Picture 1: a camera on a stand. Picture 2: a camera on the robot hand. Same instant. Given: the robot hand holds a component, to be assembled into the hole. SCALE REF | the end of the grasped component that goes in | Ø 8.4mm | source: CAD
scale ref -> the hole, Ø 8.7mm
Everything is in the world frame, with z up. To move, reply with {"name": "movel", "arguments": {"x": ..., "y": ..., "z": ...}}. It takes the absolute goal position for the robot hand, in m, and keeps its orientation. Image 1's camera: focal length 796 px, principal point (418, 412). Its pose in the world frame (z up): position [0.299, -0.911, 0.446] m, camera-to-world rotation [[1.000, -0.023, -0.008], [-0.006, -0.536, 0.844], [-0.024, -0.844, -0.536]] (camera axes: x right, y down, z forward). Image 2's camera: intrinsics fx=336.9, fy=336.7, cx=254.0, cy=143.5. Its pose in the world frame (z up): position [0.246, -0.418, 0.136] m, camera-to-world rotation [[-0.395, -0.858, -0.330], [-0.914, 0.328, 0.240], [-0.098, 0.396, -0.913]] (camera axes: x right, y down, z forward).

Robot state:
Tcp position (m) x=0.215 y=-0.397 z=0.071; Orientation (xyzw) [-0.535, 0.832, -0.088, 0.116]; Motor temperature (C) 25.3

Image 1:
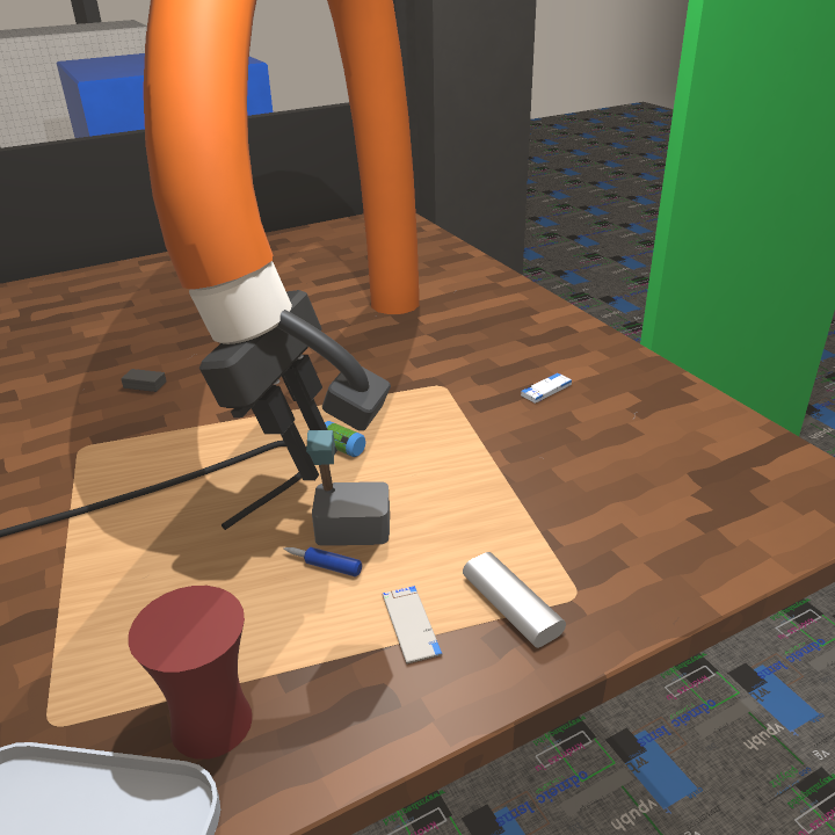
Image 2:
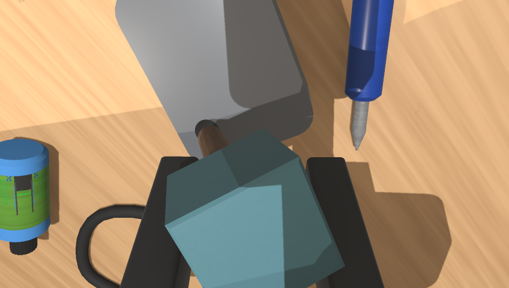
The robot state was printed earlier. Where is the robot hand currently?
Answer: x=0.215 y=-0.397 z=0.071

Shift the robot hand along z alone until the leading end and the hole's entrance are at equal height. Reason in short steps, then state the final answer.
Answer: Now at x=0.215 y=-0.397 z=0.071
Move by x=0.000 y=0.000 z=-0.005
x: 0.215 + 0.000 = 0.215
y: -0.397 + 0.000 = -0.397
z: 0.071 - 0.005 = 0.066
Answer: {"name": "movel", "arguments": {"x": 0.215, "y": -0.397, "z": 0.066}}

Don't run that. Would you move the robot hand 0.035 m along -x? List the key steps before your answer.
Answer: Now at x=0.215 y=-0.397 z=0.071
Move by x=-0.035 y=0.000 z=0.000
x: 0.215 - 0.035 = 0.180
y: -0.397 + 0.000 = -0.397
z: 0.071 + 0.000 = 0.071
Answer: {"name": "movel", "arguments": {"x": 0.180, "y": -0.397, "z": 0.071}}

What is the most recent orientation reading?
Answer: [-0.535, 0.832, -0.088, 0.116]
